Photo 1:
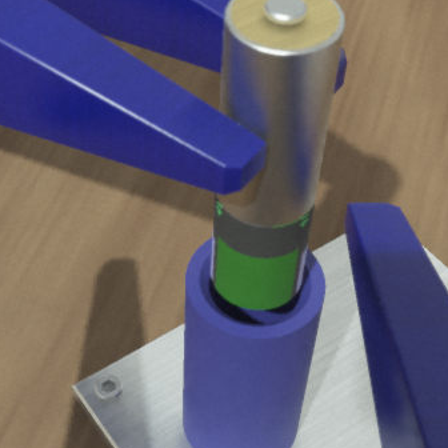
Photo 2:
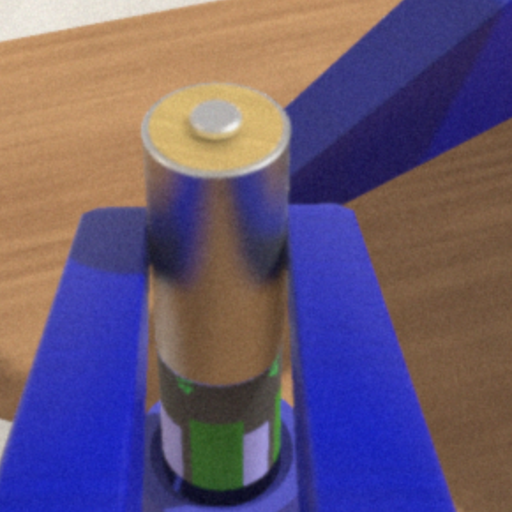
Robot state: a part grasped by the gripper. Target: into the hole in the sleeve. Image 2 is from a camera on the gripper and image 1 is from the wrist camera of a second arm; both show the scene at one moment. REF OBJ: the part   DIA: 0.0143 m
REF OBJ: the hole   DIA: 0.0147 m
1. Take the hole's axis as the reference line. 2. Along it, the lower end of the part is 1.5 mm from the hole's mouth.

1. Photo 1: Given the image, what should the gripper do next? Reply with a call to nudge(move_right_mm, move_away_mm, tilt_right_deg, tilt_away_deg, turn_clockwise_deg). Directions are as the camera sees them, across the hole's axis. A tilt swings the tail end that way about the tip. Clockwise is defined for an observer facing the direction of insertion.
nudge(0.0, 0.0, 0, 0, 0)
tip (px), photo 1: (256, 274)
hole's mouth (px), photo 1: (255, 280)
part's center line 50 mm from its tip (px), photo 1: (285, 13)
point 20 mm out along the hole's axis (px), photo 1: (264, 194)
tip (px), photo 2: (221, 442)
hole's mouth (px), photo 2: (221, 449)
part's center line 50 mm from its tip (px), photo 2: (215, 124)
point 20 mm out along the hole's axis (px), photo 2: (219, 342)
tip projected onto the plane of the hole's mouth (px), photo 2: (221, 449)
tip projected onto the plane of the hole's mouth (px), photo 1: (255, 280)
